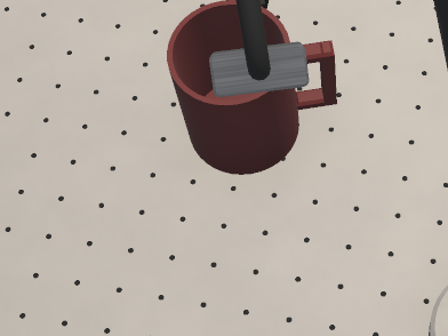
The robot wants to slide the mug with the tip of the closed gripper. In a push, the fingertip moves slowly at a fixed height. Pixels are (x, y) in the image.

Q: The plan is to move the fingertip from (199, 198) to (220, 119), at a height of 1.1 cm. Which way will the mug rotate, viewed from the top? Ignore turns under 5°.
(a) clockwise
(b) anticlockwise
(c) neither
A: a
